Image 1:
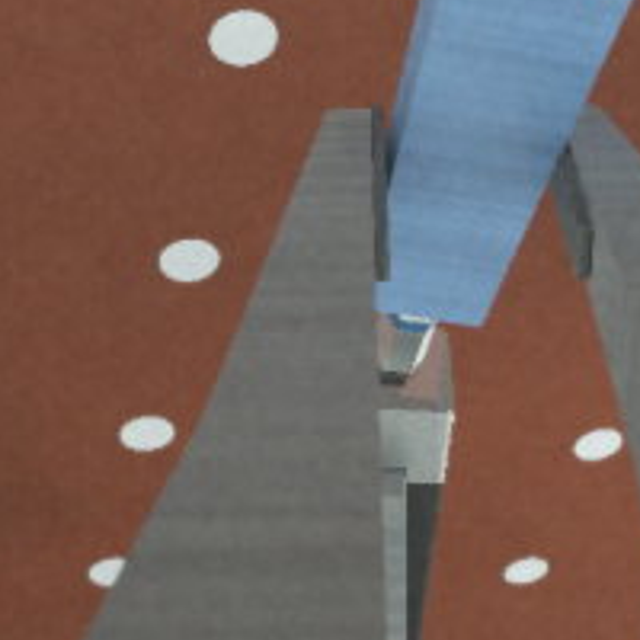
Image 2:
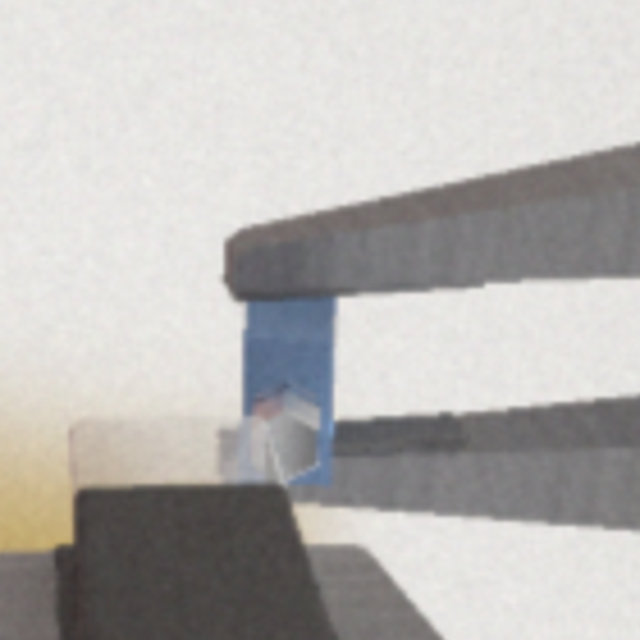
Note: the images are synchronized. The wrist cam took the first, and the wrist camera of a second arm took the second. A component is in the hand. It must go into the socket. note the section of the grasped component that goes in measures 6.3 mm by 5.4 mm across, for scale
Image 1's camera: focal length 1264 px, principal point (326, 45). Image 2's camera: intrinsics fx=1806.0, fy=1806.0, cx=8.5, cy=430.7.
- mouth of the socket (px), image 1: (387, 365)
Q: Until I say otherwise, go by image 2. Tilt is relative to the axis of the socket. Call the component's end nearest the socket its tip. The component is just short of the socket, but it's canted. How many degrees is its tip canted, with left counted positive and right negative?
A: +7°
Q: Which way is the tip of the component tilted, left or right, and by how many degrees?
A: Left, 7 degrees
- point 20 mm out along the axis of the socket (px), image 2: (149, 414)
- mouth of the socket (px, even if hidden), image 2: (166, 512)
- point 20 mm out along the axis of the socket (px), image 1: (401, 236)
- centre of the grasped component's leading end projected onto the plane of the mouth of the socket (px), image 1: (387, 429)
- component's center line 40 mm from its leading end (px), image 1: (488, 84)
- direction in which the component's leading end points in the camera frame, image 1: [-0.18, 0.77, 0.61]
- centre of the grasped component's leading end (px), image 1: (396, 353)
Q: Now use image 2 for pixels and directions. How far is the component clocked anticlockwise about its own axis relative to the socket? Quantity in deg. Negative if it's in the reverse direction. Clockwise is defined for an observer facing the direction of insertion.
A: 0
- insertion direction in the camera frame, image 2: [-0.01, 0.38, -0.93]
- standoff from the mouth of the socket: 11.9 mm
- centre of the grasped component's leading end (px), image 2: (284, 446)
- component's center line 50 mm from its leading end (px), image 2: (292, 323)
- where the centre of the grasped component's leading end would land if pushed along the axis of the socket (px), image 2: (305, 507)
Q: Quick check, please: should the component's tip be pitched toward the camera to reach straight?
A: No
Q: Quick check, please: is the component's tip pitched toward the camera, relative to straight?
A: Yes
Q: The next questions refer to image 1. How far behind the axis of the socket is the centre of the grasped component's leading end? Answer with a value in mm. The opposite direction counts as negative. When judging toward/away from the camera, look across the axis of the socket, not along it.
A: -10.4
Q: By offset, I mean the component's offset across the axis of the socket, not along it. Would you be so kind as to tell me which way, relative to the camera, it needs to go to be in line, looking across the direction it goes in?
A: Away from the camera
